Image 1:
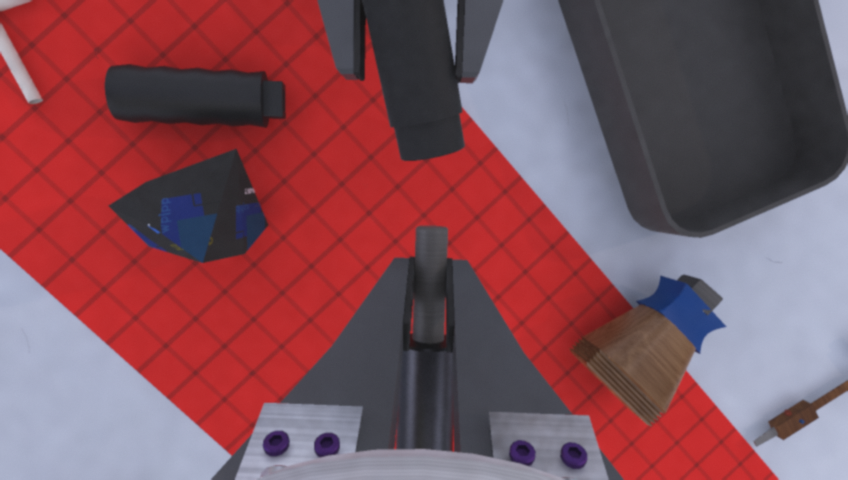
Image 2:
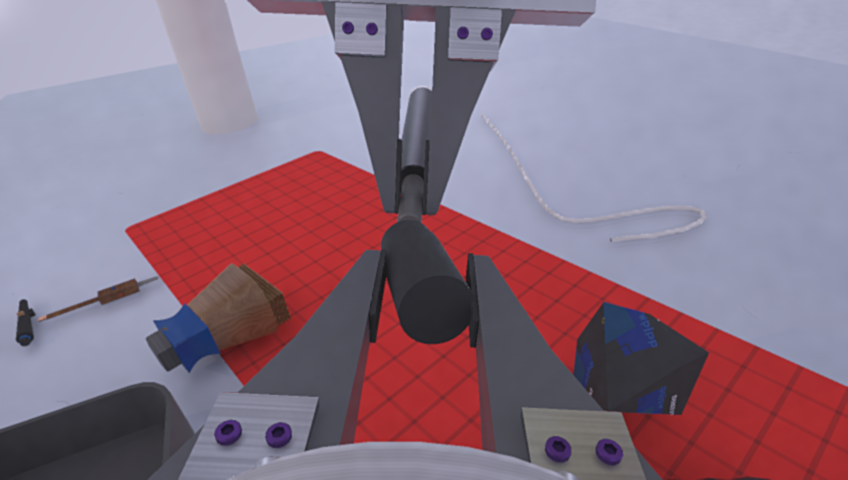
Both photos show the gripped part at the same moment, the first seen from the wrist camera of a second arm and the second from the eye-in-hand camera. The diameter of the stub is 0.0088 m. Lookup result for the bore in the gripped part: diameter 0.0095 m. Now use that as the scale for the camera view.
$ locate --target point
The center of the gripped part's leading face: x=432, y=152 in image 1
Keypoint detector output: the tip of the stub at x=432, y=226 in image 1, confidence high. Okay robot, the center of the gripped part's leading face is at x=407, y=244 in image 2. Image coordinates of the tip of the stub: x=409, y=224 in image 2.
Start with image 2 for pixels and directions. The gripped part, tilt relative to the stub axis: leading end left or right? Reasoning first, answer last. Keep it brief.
Leading end at x=407, y=244
30 mm back along its center line: x=426, y=288
If it were straight, that would be at x=400, y=309
The difference has a component of 24.2 px right
At about 3.87 px/mm, that's 24.2 / 3.87 = 6.3 mm
Its tail end leans asin(6.3 / 30) = 12° that way, so its leading end points left
Answer: Left
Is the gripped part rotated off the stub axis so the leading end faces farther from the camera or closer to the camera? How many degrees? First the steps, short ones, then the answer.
Leading end at x=407, y=244
30 mm back along its center line: x=426, y=288
If it were straight, that would be at x=400, y=309
The difference has a component of 20.5 px closer to the camera
At about 2.94 px/mm, that's 20.5 / 2.94 = 7.0 mm
Its tail end leans asin(7.0 / 30) = 13° that way, so its leading end points farther from the camera
Answer: 13° farther
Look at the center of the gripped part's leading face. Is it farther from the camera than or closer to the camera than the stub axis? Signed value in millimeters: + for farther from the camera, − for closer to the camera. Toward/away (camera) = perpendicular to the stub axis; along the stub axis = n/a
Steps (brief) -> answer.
Image 2: leading end at x=407, y=244, stub at x=409, y=224
Image 1: leading end at x=432, y=152, stub at x=432, y=226
Let g be the gap along the axis, d the offset away from image 2's camera, and s the offset to the right in image 2
s ≈ 0.1 mm
In image 2 it looks 6.2 mm out along the axis: 0.54 g + 0.84 d = 6.2
In image 1 it looks 18.7 mm out along the axis: 1.0 g + 0.08 d + 0.01 s = 18.7
Solving: g = 19.1 mm, d = -4.9 mm
Answer: -4.9
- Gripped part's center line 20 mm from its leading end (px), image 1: x=416, y=71
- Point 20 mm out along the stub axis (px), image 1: x=434, y=151
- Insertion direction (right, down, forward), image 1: [-0.03, 0.99, 0.11]
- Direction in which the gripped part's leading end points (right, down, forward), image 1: [0.20, 0.93, 0.32]
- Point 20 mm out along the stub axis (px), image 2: x=405, y=258
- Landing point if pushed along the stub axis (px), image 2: x=410, y=213
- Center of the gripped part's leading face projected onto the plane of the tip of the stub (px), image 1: x=430, y=228
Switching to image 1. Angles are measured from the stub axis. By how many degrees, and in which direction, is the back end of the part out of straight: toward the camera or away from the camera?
13°, toward the camera
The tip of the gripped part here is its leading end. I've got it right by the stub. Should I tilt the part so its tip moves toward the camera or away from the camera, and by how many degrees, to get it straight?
Tip toward the camera, 13°
